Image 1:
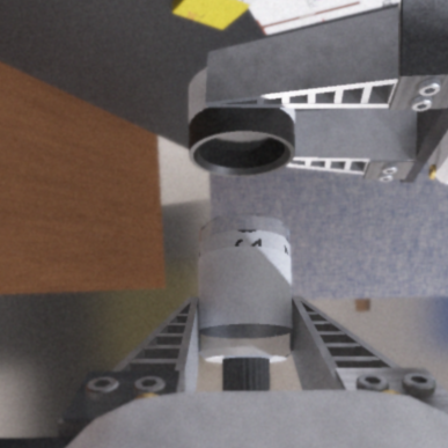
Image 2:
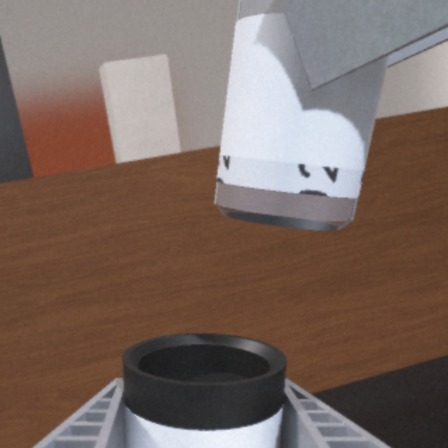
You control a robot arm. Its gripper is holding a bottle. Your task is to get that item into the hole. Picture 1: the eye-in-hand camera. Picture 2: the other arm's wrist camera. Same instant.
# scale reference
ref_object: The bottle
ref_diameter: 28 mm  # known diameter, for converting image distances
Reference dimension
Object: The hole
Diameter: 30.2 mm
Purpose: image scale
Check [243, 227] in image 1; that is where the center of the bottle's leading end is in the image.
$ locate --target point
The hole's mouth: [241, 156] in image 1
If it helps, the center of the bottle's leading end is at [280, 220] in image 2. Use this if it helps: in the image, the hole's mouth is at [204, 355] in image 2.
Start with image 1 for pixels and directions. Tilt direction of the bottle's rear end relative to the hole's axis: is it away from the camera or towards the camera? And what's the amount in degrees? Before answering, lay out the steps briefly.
If it were straight, the bottle would be seen about 74° from end-on
It's seen about 68° from end-on
Its rear end leans 74 - 68 = 6° towards the camera, so its leading end points away from the camera
Answer: towards, 6 deg
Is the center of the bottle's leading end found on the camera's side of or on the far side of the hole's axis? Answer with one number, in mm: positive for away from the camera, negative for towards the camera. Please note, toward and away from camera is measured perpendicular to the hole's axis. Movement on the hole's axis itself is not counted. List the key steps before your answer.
Image 1: leading end at [243, 227], hole at [241, 156]
Image 2: leading end at [280, 220], hole at [204, 355]
Let g be the gap along the axis, d the offset away from image 1's camera, and s the offset to the right in image 1
s ≈ 0.3 mm
In image 1 it looks 21.1 mm out along the axis: 0.91 g + 0.41 d = 21.1
In image 2 it looks 15.1 mm across the axis (right is positive): -1.0 d - 0.06 s = 15.1
Solving: g = 30.0 mm, d = -15.1 mm
Answer: -15.1
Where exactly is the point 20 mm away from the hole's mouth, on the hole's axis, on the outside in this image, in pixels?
[242, 212]
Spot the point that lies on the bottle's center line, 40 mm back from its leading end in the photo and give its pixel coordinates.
[245, 355]
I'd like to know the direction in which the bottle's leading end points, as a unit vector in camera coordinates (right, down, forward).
[-0.01, -0.98, 0.20]
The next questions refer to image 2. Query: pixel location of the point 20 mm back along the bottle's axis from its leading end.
[299, 112]
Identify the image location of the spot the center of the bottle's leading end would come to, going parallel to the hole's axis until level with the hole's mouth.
[271, 358]
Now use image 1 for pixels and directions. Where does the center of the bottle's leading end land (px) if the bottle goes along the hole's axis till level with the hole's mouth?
[242, 136]
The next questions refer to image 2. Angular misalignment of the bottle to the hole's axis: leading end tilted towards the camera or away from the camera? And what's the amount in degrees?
0 deg
